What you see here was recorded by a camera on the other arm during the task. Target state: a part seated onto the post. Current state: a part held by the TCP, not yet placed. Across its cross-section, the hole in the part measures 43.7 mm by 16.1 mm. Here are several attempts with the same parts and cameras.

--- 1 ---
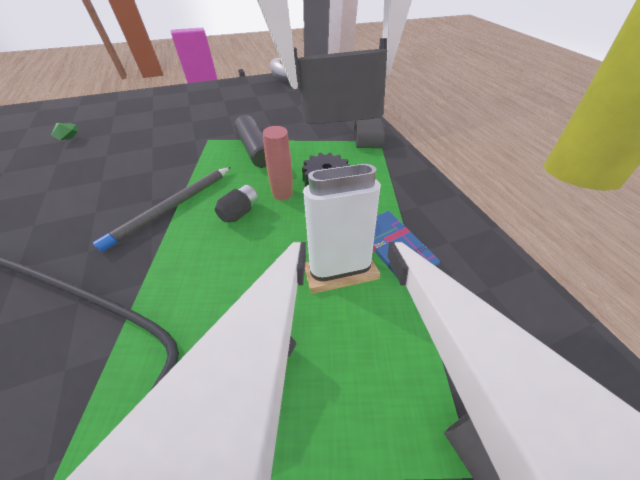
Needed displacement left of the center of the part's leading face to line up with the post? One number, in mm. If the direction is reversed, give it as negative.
0

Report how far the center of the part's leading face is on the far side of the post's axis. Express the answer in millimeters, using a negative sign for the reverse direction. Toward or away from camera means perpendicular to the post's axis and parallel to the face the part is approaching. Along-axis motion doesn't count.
20

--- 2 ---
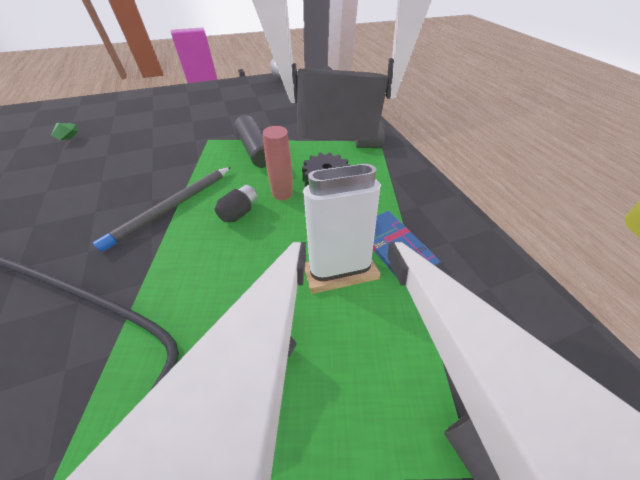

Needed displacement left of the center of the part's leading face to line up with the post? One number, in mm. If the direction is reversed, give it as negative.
-3

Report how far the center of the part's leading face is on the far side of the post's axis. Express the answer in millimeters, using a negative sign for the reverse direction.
10

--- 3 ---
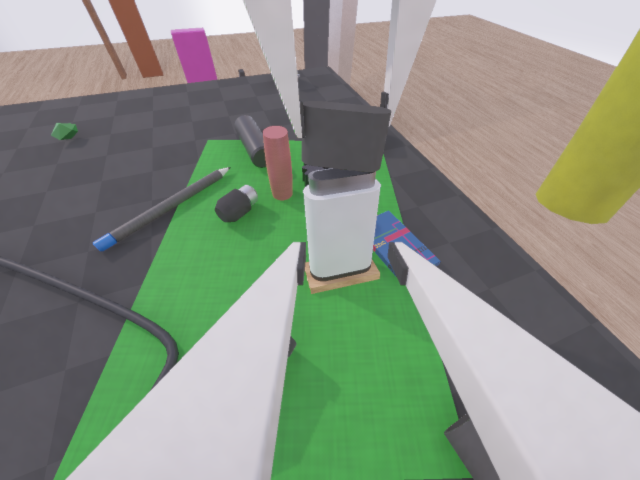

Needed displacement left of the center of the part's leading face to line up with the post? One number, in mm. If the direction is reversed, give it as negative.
-1

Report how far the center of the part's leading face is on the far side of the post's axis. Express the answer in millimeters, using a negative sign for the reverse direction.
3

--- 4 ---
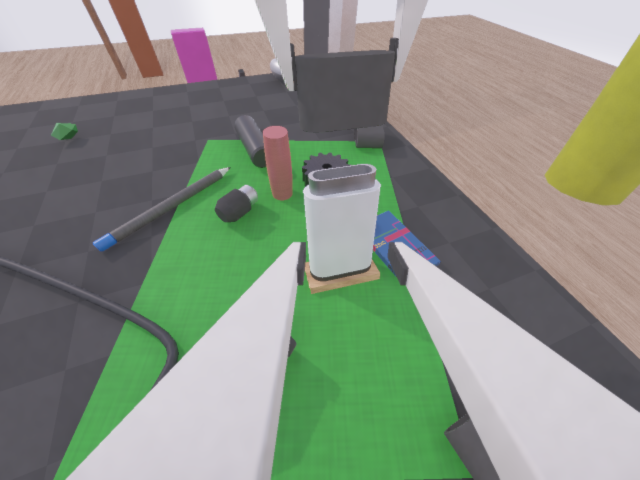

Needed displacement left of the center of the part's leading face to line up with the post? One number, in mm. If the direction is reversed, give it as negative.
0

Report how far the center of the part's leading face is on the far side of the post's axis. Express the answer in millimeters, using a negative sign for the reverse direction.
0

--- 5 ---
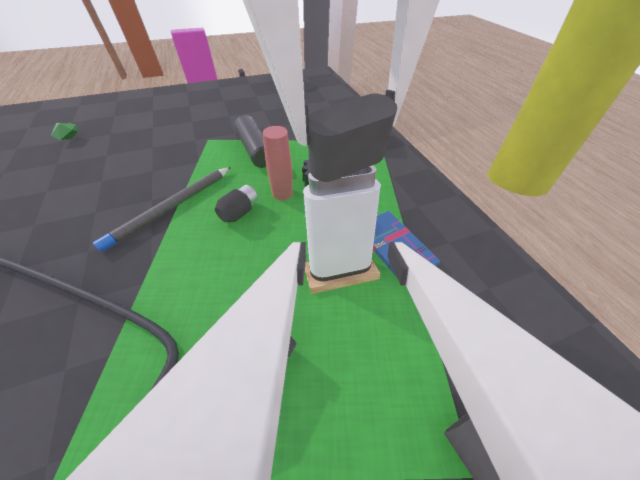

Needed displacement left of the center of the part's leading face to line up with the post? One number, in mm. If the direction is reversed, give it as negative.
2

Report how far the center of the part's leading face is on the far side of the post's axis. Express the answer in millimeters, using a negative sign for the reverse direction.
1

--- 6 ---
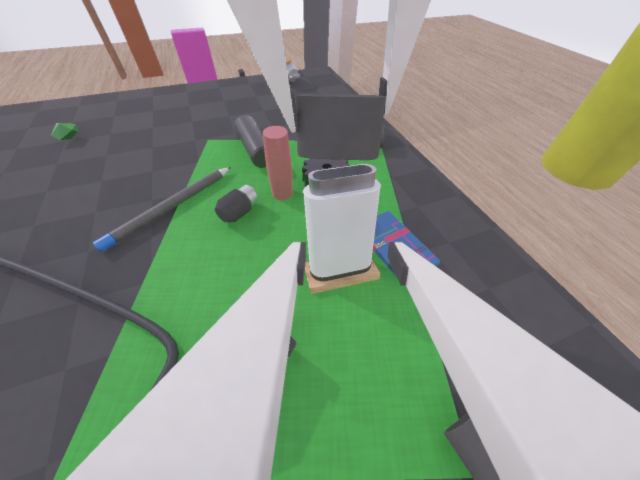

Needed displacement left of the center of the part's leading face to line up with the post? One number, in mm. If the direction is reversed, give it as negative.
-3

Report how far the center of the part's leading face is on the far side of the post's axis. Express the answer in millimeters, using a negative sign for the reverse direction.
3

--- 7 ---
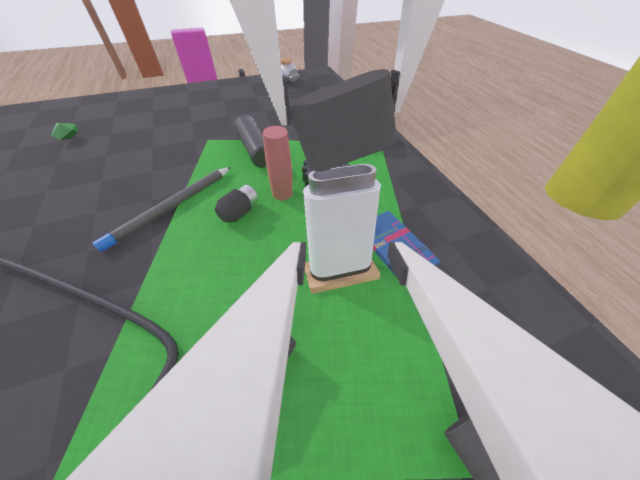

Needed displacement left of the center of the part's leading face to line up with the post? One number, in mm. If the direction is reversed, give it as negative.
5

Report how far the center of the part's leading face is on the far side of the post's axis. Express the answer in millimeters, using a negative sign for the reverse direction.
-13
